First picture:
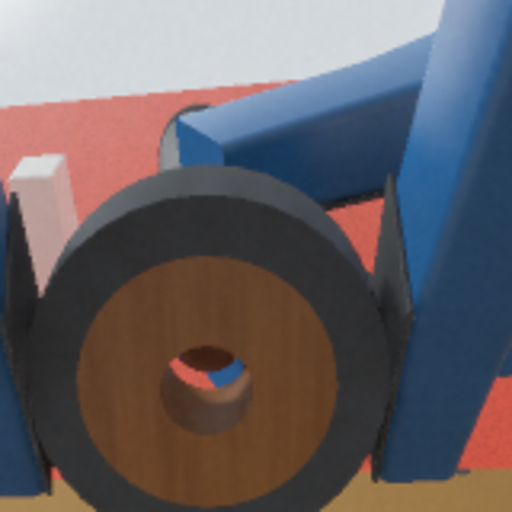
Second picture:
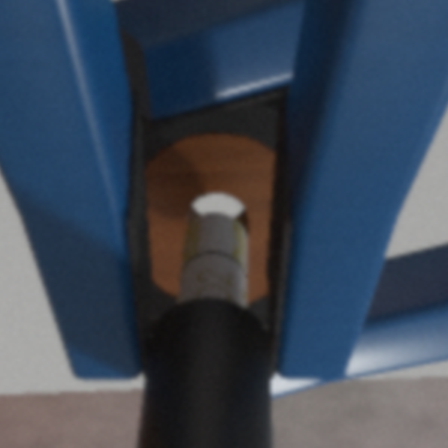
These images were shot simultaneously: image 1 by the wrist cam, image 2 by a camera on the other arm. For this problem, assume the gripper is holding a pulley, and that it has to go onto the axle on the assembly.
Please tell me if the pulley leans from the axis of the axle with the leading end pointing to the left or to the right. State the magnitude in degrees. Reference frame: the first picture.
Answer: 2° right

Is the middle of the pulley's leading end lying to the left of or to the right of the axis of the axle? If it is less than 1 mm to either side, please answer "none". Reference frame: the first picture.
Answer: none
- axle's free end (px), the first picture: [208, 339]
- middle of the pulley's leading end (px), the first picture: [208, 347]
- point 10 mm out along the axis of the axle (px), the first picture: [209, 371]
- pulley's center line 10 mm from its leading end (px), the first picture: [207, 381]
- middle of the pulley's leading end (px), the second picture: [217, 226]
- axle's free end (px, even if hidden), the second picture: [215, 236]
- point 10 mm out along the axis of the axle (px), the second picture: [217, 205]
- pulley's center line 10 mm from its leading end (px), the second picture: [218, 198]
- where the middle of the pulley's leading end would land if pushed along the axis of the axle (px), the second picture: [216, 236]
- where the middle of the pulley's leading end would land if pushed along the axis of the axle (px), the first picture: [208, 337]
